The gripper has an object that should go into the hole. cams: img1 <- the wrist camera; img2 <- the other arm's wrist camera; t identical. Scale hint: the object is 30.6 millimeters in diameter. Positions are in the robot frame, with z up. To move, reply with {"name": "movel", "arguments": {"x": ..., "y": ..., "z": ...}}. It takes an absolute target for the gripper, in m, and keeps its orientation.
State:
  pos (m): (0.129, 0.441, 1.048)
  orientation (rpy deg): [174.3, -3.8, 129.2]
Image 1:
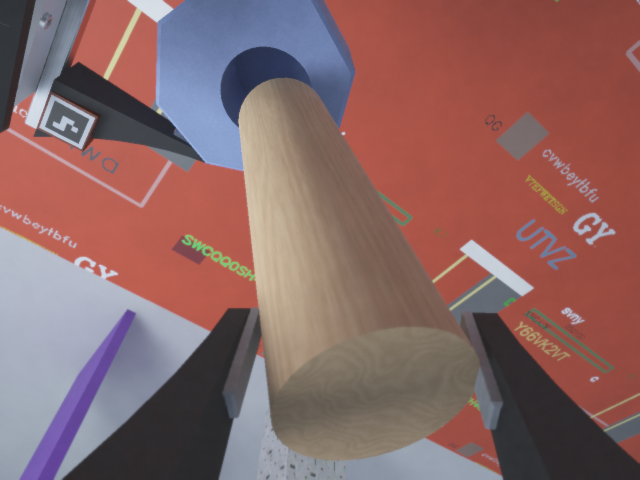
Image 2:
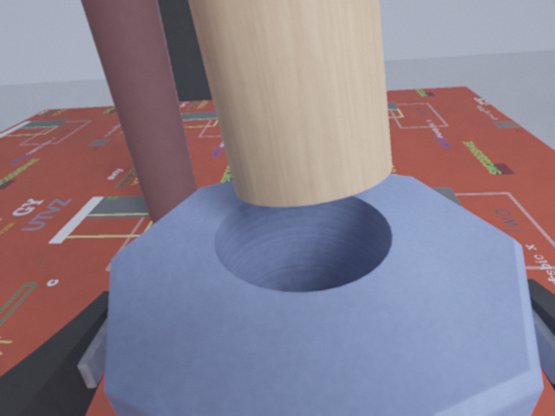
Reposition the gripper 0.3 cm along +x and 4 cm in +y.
{"name": "movel", "arguments": {"x": 0.132, "y": 0.481, "z": 1.048}}
